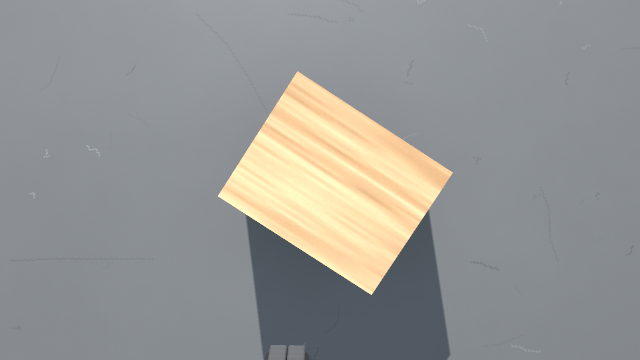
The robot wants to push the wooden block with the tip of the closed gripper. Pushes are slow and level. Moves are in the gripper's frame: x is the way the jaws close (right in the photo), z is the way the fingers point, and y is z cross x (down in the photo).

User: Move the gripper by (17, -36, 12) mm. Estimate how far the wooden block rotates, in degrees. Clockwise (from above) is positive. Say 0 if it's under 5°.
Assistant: -16
